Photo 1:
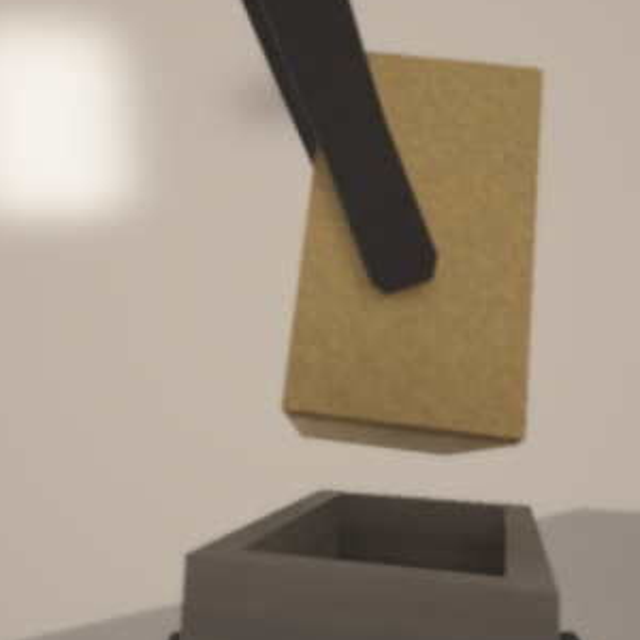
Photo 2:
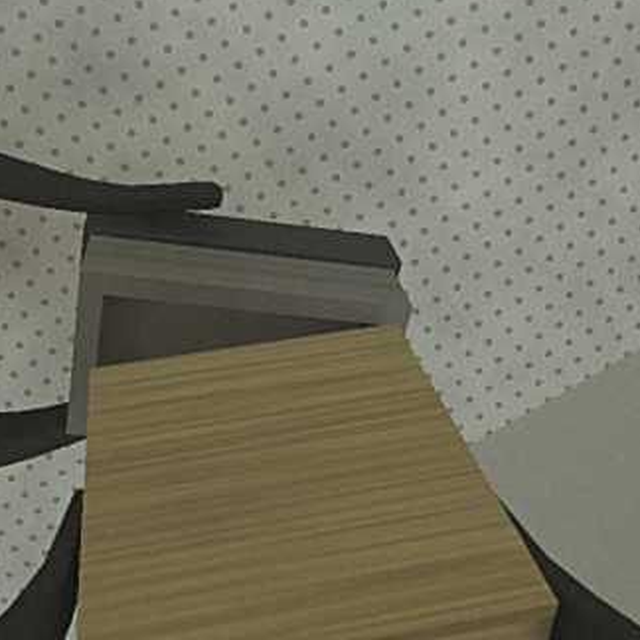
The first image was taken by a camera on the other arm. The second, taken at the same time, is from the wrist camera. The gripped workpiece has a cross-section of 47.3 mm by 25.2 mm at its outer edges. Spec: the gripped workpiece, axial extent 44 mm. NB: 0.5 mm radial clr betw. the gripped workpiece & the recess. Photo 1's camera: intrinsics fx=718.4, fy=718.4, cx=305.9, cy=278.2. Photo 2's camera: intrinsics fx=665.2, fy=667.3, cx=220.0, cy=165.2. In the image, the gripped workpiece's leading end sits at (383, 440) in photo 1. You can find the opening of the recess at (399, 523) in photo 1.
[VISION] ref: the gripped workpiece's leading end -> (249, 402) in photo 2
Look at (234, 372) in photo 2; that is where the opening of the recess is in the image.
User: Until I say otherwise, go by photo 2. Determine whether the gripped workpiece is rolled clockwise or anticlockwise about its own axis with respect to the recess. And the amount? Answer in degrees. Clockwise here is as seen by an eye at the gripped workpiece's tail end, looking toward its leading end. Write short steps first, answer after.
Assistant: Across its leading end, its midline runs from (106, 425) to (387, 381)
Matched to the recess, that would run from (105, 401) to (382, 404)
So it's rolled about 13° anticlockwise
So: Anticlockwise, 13°

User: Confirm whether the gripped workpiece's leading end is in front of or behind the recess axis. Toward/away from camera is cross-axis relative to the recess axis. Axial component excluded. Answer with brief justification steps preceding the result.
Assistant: Photo 2: leading end at (249, 402), recess at (234, 372)
Photo 1: leading end at (383, 440), recess at (399, 523)
Let g be the gap along the axis, d the offset away from photo 2's camera, and s the offset to the right in photo 2
s ≈ 2.2 mm
In photo 2 it looks 4.8 mm out along the axis: 0.63 g + 0.77 d - 0.01 s = 4.8
In photo 1 it looks 10.4 mm out along the axis: 0.99 g + 0.02 d + 0.16 s = 10.4
Solving: g = 10.2 mm, d = -2.1 mm
So: In front

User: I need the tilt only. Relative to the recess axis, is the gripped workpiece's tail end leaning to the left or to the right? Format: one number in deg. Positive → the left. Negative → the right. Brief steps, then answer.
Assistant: Leading end at (249, 402)
30 mm back along its center line: (293, 589)
If it were straight, that would be at (268, 579)
The difference has a component of 24.5 px to the right
At about 8.32 px/mm, that's 24.5 / 8.32 = 2.9 mm
Its tail end leans asin(2.9 / 30) = 6° that way, so its leading end points to the left
So: -6

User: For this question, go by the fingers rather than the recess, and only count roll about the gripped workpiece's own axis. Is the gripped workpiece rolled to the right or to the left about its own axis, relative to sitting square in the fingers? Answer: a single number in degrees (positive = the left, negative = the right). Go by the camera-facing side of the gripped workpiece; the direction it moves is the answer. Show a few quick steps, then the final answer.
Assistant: Across its leading end, its midline runs from (106, 425) to (387, 381)
Square in the fingers, that would run from (105, 419) to (386, 387)
So it's rolled about 3° to the left
So: 3
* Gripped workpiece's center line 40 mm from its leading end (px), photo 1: (410, 166)
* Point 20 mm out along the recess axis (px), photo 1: (403, 367)
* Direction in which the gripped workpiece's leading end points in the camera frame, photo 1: [-0.13, 0.96, -0.26]
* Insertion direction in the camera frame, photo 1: [-0.04, 0.99, -0.16]
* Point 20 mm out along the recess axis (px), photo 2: (241, 461)
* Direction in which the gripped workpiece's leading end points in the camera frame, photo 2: [-0.14, -0.44, 0.89]
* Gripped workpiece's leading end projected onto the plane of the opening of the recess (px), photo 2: (245, 361)
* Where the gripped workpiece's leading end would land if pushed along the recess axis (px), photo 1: (381, 520)

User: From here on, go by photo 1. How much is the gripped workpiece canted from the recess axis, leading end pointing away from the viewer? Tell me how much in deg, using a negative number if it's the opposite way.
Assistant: -6

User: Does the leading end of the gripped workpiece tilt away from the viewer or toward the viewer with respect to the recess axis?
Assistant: Toward
